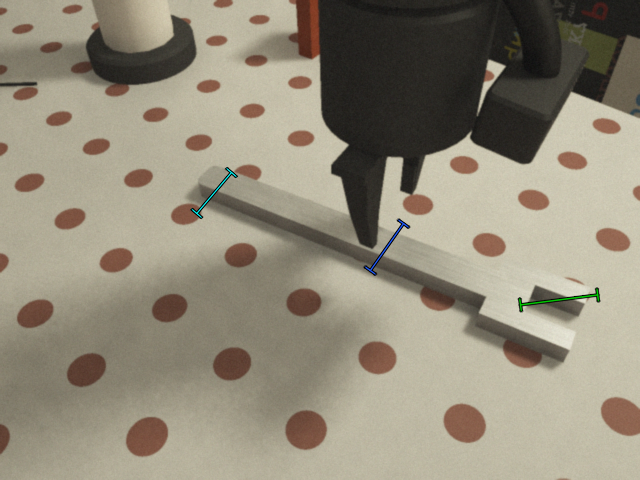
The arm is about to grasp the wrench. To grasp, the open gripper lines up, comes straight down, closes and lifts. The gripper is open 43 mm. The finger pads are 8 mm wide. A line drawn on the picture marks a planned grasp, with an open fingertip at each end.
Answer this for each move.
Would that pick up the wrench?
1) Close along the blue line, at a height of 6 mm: Yes.
